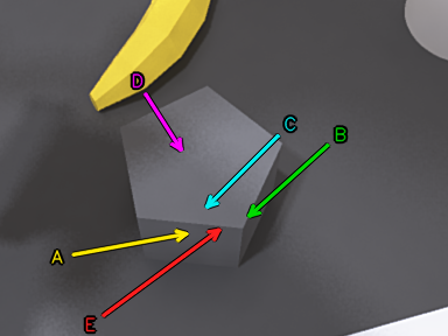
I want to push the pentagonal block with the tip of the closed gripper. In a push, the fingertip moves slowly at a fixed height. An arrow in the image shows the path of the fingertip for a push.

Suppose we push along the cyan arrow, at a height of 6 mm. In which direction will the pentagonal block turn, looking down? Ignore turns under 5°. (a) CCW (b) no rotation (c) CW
c
